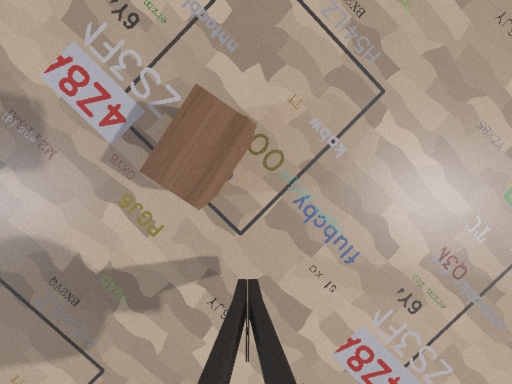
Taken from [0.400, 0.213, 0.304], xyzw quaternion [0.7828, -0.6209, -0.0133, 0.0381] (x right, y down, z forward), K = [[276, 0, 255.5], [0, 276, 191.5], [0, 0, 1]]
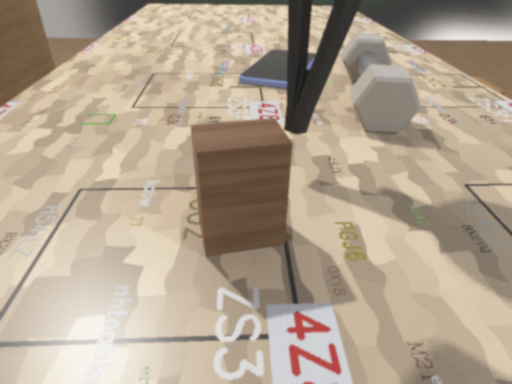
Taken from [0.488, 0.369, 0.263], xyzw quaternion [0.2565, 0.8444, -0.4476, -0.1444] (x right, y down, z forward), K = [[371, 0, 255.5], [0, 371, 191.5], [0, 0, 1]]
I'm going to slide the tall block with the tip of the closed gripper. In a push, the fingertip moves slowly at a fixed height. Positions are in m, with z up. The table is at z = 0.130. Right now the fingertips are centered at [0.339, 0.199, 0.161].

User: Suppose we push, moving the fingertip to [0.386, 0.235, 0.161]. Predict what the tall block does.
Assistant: It slides, and turns clockwise by about 15° (seen from above).

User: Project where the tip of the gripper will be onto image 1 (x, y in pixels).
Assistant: [200, 188]

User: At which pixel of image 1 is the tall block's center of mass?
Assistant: [208, 152]

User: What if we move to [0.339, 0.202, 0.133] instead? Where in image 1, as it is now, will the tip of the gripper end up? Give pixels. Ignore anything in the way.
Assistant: [243, 269]

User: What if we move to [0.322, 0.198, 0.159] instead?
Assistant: [242, 316]

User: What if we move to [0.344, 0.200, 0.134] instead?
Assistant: [248, 262]

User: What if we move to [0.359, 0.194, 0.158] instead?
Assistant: [264, 252]

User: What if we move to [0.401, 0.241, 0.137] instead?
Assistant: [202, 158]

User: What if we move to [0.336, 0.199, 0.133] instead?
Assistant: [247, 273]

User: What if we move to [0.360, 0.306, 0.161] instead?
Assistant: [53, 206]
